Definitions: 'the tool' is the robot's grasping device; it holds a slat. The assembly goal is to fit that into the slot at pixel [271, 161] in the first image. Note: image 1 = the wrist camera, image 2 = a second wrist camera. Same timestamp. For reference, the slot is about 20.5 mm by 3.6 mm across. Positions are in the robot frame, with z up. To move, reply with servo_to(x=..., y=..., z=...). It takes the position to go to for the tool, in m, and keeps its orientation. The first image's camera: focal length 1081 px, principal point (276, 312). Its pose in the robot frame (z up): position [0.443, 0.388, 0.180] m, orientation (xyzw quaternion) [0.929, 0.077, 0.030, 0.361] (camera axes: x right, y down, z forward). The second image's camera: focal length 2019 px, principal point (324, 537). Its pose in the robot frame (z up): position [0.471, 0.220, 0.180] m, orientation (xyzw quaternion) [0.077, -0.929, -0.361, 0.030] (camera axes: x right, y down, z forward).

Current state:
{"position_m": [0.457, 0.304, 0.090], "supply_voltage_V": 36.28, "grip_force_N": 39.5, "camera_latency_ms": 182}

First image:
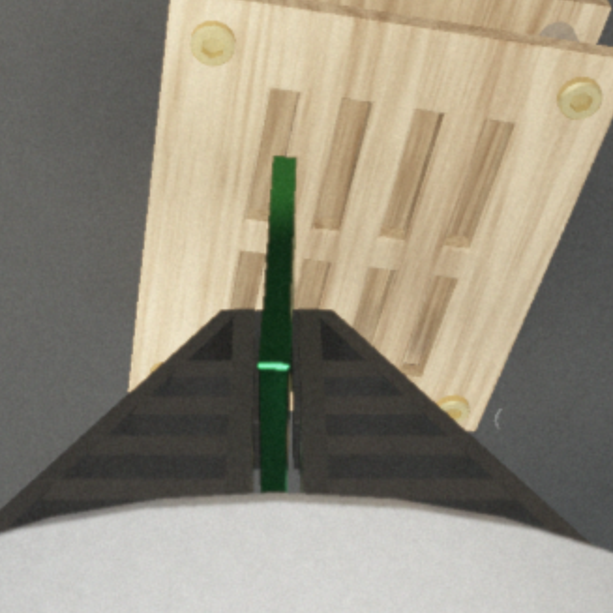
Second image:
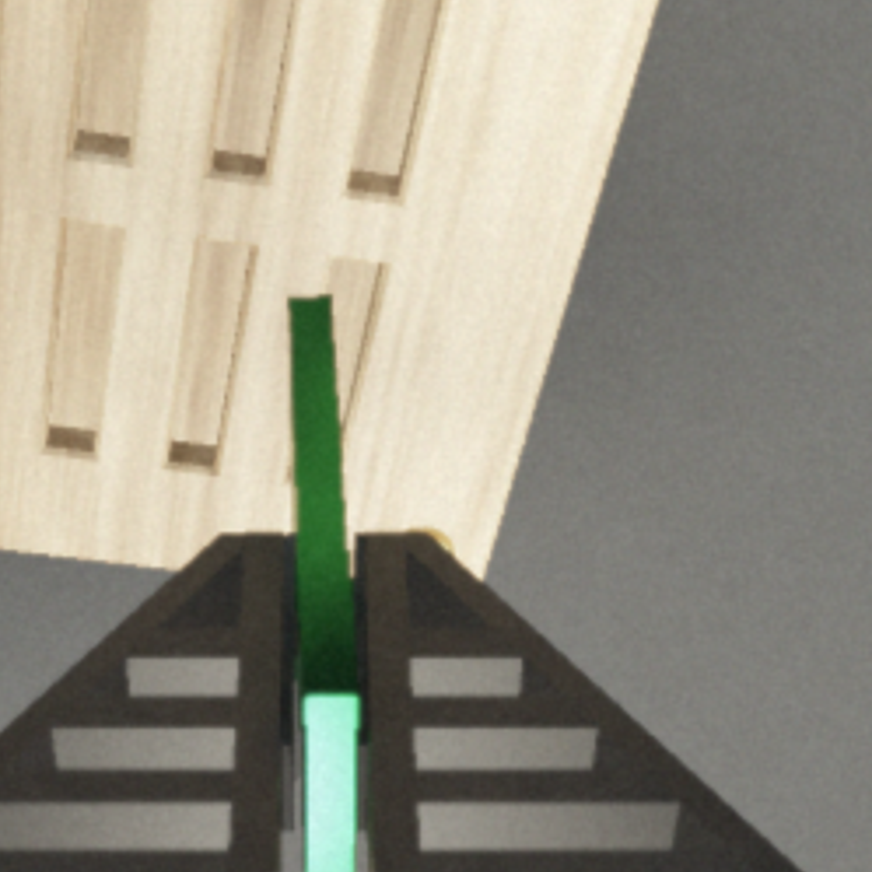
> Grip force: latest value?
39.5 N
